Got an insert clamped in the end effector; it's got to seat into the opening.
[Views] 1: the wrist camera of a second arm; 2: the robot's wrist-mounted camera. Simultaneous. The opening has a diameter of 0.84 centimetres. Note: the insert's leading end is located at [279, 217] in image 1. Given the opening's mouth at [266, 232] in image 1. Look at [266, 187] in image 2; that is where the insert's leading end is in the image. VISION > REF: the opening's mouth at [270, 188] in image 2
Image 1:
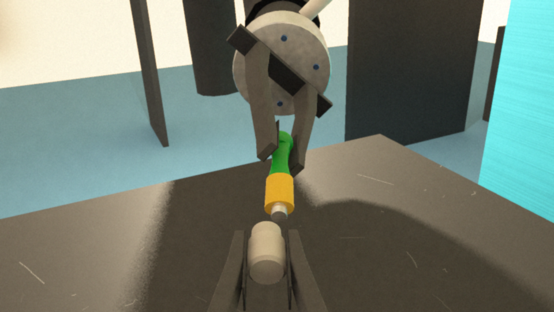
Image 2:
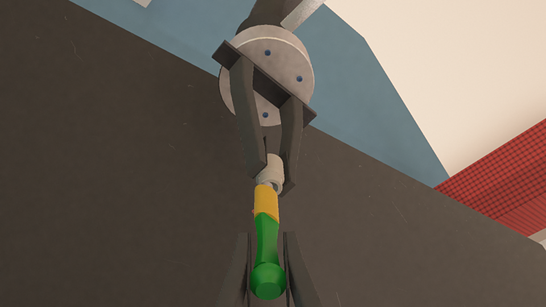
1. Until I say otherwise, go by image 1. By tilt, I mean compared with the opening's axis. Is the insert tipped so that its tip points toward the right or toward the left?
Its tip points toward the left.

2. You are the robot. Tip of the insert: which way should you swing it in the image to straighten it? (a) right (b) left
a

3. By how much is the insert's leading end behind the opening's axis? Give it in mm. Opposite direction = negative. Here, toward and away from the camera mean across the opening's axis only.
-2.8

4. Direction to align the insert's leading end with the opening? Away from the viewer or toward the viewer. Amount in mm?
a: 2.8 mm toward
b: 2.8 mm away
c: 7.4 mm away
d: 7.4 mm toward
b

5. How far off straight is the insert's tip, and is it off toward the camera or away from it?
2°, away from the camera

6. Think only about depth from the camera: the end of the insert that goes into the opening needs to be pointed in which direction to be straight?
Toward the camera

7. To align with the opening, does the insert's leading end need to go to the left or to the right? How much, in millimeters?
5.9 mm left

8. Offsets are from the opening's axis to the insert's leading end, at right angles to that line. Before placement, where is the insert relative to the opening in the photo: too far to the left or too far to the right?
It's too far to the right.

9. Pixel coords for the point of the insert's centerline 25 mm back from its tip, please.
[279, 184]

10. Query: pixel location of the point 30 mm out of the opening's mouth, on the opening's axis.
[265, 192]

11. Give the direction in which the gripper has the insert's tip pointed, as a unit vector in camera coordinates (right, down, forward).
[-0.01, 0.54, -0.84]

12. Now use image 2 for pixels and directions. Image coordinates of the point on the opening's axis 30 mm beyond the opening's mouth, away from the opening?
[272, 226]

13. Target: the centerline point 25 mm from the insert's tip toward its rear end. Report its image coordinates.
[266, 216]

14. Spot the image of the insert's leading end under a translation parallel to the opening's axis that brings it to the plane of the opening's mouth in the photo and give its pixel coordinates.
[265, 179]

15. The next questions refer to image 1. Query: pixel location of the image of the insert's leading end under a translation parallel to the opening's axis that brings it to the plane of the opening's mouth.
[279, 226]

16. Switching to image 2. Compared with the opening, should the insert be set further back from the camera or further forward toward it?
Further back

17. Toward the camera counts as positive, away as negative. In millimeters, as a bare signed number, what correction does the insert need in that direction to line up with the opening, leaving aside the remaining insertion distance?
-6.1
